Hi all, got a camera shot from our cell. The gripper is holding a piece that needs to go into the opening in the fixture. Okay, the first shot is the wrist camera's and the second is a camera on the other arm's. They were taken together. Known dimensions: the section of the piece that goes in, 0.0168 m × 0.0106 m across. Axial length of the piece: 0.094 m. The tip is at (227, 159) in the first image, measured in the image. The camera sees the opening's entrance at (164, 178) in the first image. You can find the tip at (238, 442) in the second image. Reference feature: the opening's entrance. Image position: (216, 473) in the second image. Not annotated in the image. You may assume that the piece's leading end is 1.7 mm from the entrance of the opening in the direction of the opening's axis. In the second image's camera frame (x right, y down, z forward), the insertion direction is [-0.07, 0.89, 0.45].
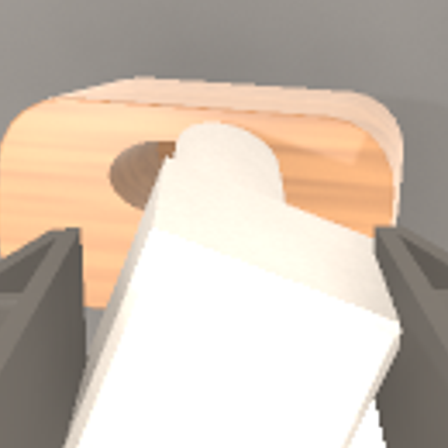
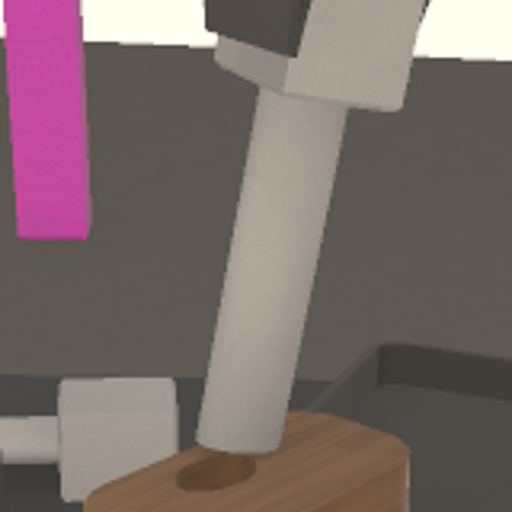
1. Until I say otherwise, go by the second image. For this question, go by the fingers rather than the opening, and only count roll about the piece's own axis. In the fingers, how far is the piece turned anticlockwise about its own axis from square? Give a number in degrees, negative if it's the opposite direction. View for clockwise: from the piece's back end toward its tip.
-23

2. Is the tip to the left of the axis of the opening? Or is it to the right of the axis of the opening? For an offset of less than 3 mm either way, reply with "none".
Right

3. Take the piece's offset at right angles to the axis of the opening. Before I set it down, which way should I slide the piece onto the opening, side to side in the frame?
Left

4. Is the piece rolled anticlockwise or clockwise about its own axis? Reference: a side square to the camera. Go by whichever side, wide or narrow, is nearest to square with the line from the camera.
Anticlockwise

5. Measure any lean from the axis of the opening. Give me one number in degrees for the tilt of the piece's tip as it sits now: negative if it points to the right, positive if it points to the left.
+10°

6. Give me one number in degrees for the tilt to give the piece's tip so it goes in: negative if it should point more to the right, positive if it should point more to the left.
-10°

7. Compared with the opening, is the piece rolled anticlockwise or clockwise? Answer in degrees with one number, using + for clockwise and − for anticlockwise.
19

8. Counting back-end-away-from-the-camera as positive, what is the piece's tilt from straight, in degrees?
3 degrees

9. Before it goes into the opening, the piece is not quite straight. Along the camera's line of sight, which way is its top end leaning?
Away from the camera

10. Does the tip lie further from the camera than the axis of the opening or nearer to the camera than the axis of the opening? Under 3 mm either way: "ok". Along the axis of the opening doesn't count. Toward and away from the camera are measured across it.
Further

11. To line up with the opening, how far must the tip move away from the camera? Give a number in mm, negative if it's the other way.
-10.1
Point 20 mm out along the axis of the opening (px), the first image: (136, 196)
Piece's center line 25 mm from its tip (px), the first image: (228, 200)
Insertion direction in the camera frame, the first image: [0.15, -0.23, 0.96]
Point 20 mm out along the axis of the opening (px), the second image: (215, 368)
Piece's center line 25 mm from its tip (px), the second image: (263, 313)
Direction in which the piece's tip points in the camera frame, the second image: [-0.24, 0.90, 0.36]
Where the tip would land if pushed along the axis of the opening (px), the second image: (238, 450)
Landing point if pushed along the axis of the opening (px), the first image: (229, 158)

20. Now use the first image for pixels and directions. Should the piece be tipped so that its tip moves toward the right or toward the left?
Its tip should move toward the right.

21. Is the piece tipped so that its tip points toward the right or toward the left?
Its tip points toward the left.
